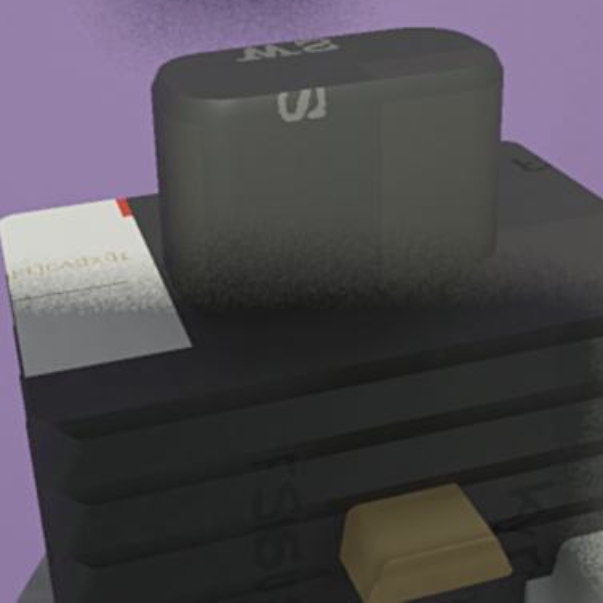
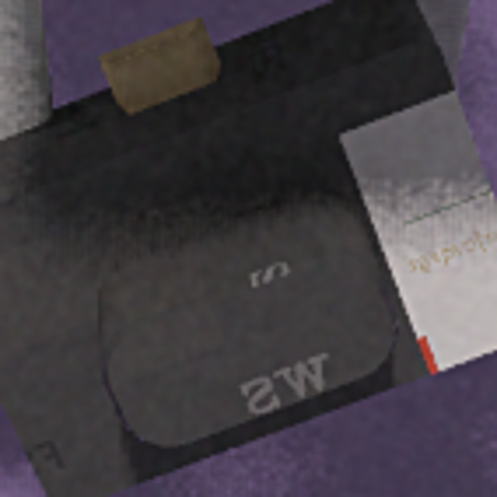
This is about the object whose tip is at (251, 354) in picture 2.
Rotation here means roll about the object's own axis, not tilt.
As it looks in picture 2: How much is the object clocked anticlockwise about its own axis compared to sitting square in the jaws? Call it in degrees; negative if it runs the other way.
17

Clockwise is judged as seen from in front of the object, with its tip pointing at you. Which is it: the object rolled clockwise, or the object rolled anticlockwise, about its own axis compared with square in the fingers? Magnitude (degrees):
17 degrees anticlockwise

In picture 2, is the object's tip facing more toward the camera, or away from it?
toward

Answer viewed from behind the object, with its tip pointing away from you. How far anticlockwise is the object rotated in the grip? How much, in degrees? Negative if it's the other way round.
-17
